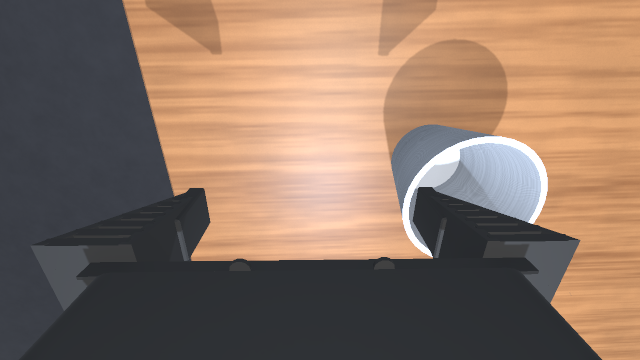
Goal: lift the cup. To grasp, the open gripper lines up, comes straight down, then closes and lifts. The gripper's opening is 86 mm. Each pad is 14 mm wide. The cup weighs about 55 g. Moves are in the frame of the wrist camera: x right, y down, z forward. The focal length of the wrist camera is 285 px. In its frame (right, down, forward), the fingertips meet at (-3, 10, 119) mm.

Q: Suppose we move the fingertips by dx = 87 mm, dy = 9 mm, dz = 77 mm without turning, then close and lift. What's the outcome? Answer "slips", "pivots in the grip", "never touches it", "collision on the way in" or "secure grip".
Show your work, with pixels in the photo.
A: Open fingertips: (380, 208) and (504, 207)
Their height above the table: 40 mm
Way in: clear.
The fingers overlap it by 32 mm from their tips.
Width at the pads: 72 mm
Once gripped, the pads press on it about 10° from head-on.
Weight: about 55 g
Center of mass: (444, 176), 21 mm horizontally from the middle of where it's gripped
The pads can hold that.
Answer: secure grip

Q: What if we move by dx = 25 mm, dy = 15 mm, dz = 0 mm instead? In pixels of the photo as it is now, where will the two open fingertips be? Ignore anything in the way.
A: (267, 242) and (473, 240)

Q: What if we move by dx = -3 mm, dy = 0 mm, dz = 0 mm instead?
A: (199, 205) and (406, 204)

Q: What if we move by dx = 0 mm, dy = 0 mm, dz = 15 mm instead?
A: (220, 202) and (404, 201)

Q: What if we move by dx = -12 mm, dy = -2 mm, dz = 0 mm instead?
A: (179, 201) and (386, 200)
